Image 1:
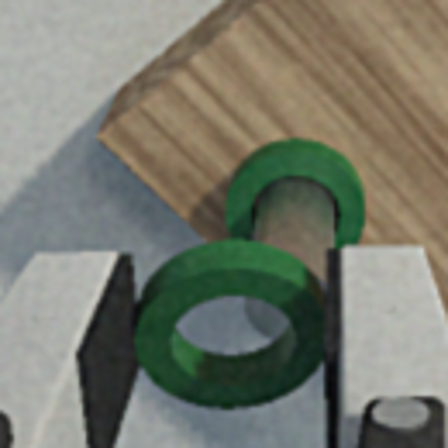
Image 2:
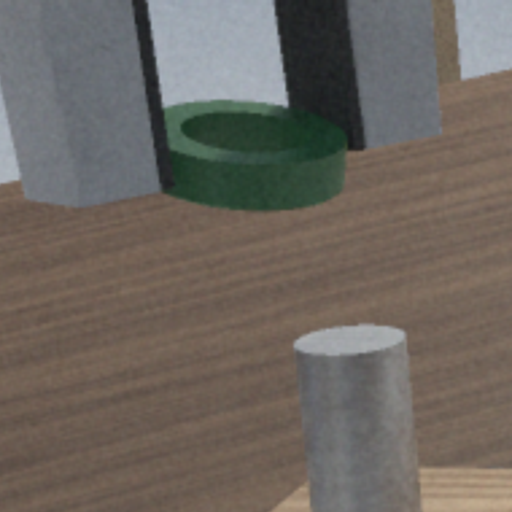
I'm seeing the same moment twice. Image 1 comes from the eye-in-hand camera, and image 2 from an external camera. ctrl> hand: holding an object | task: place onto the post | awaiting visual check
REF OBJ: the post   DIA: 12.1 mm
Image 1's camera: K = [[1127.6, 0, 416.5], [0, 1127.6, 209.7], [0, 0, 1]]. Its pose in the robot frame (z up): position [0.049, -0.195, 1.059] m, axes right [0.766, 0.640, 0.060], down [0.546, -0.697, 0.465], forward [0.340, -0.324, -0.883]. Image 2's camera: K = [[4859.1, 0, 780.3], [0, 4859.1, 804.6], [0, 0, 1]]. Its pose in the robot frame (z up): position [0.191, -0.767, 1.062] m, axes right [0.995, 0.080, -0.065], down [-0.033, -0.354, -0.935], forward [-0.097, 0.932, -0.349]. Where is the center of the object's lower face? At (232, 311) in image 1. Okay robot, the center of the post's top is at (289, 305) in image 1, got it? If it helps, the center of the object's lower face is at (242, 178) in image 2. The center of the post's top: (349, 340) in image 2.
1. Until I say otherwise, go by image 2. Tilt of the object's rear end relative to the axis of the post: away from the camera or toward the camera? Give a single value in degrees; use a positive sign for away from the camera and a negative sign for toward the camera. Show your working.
If it were straight, the object would be seen about 77° from end-on
It's seen about 72° from end-on
Its rear end leans 77 - 72 = 5° toward the camera, so its leading end points away from the camera
Answer: -5
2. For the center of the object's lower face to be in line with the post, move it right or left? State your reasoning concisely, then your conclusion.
Leading end at (242, 178), post at (349, 340)
Gap along the axis ≈ 17.2 mm
Pushed straight on, it lands at (258, 333)
Its miss has a component of 89.7 px left
Scale that way ≈ 9.26 px/mm
Offset = 89.7 / 9.26 = 9.7 mm
Answer: right
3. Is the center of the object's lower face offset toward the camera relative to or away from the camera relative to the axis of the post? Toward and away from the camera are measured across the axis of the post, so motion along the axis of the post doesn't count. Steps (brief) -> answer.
Image 2: leading end at (242, 178), post at (349, 340)
Image 1: leading end at (232, 311), post at (289, 305)
Let g be the gap along the axis, d the offset away from image 2's camera, and s the offset to the right in image 2
s ≈ -9.7 mm
In image 2 it looks 18.2 mm out along the axis: 0.97 g + 0.25 d = 18.2
In image 1 it looks 1.1 mm out along the axis: 0.54 g - 0.78 d + 0.32 s = 1.1
Solving: g = 17.1 mm, d = 6.4 mm
Answer: away
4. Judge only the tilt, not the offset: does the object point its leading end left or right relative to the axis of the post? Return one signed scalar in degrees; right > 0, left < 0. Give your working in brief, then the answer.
Leading end at (242, 178)
10 mm back along its center line: (247, 89)
If it were straight, that would be at (232, 87)
The difference has a component of 14.6 px right
At about 9.4 px/mm, that's 14.6 / 9.4 = 1.6 mm
Its rear end leans asin(1.6 / 10) = 9° that way, so its leading end points left
Answer: -9
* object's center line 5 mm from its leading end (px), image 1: (233, 340)
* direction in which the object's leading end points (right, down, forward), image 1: [-0.15, -0.60, 0.79]
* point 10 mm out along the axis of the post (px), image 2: (340, 249)
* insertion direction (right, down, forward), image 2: [0.07, 0.93, 0.35]
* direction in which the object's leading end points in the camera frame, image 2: [-0.10, 0.90, 0.42]
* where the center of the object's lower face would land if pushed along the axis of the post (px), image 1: (243, 240)
